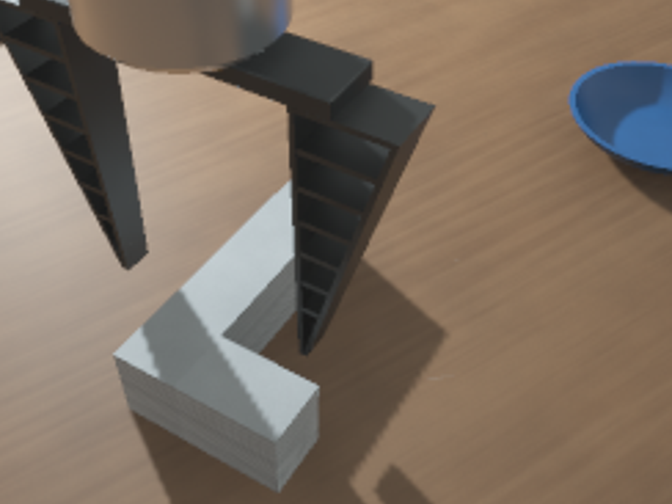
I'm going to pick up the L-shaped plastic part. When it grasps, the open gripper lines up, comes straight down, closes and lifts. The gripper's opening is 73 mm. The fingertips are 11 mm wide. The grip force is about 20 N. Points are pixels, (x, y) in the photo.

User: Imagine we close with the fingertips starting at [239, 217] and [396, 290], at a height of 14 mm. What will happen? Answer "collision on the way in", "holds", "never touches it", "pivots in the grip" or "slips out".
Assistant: holds
